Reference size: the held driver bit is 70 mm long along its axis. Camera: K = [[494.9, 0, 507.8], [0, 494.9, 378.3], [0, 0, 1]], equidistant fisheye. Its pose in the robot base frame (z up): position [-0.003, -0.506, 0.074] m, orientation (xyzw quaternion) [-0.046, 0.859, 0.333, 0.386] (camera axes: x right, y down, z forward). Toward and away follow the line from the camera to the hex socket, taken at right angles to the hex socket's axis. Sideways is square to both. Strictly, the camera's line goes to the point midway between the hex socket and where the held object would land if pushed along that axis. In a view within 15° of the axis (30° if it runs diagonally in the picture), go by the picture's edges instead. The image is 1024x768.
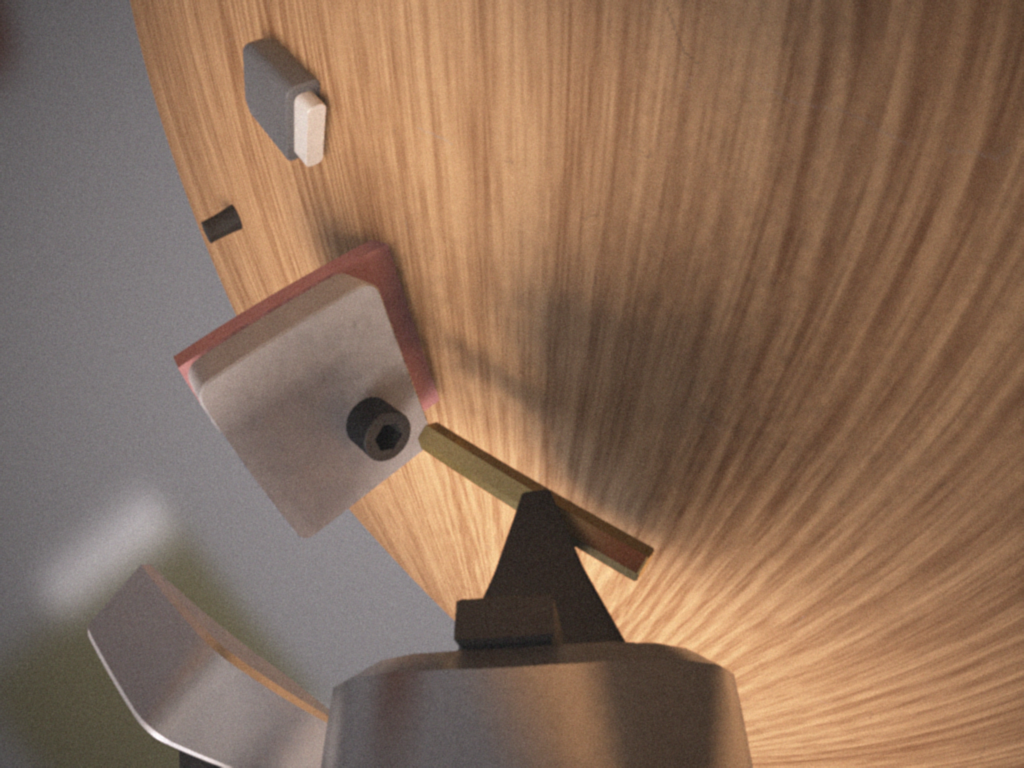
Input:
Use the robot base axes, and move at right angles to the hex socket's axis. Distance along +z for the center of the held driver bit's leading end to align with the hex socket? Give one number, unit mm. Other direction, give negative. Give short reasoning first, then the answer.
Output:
Move down in the image ≈ 7.4 mm, along [0.00, 0.38, 0.92]
Move farther from the camera ≈ -2.3 mm, along [0.00, 0.92, -0.38]
z: 7.4 × 0.92 + -2.3 × -0.38 = 7.7 mm
Final answer: +7.7
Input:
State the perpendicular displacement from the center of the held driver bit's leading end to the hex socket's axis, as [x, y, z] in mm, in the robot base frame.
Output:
[0.0, 0.7, 7.8]
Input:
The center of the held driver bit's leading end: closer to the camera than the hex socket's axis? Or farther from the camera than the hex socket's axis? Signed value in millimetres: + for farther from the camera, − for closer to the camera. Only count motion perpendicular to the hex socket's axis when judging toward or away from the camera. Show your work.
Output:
Leading end at (427, 434), hex socket at (388, 437)
Gap along the axis ≈ 10.0 mm
Pushed straight in, it lands at (408, 420)
Its miss has a component of 5.7 px farther from the camera
Scale that way ≈ 2.47 px/mm
Offset = 5.7 / 2.47 = 2.3 mm
Final answer: +2.3
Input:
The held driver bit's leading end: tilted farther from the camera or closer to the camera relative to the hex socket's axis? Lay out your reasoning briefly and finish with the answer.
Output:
Leading end at (427, 434)
50 mm back along its center line: (575, 525)
If it were straight, that would be at (561, 524)
The difference has a component of 13.7 px farther from the camera
At about 1.8 px/mm, that's 13.7 / 1.8 = 7.6 mm
Its tail end leans asin(7.6 / 50) = 9° that way, so its leading end points closer to the camera
Final answer: Closer
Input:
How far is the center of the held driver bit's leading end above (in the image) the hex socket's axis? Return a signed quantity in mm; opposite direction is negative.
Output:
+7.4
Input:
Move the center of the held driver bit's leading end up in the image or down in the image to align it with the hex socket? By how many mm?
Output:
Down, 7.4 mm
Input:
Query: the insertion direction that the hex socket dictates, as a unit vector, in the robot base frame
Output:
[1.00, 0.00, 0.00]
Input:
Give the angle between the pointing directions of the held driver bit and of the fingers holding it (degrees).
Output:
51 degrees
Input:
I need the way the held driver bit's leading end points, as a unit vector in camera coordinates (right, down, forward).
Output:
[-0.78, -0.38, 0.50]
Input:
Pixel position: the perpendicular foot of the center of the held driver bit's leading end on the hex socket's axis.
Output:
(407, 452)
